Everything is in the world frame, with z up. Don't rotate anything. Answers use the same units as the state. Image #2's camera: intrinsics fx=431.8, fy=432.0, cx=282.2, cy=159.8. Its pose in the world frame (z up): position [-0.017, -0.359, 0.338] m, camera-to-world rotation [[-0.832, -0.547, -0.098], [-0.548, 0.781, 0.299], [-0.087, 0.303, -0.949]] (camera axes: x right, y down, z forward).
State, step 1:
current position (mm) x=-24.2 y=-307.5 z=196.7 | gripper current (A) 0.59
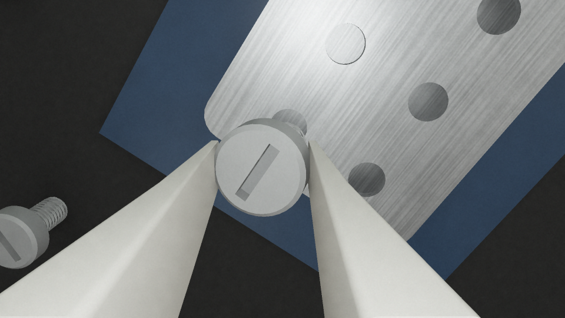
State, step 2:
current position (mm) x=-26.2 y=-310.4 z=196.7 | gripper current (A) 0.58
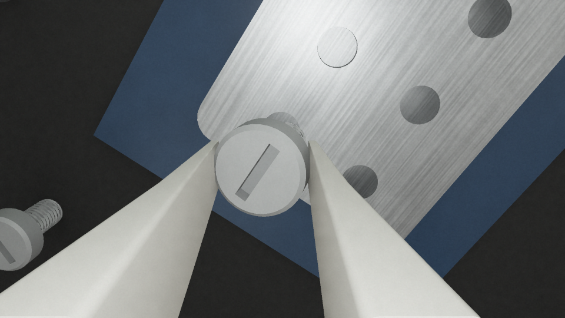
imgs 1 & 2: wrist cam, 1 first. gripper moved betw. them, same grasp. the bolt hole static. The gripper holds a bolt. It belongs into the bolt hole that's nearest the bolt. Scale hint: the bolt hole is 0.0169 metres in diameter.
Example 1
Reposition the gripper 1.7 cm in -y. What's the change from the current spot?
x=0.0 y=-17.0 z=0.0

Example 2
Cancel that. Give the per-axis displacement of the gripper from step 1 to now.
x=-2.0 y=-2.9 z=0.0
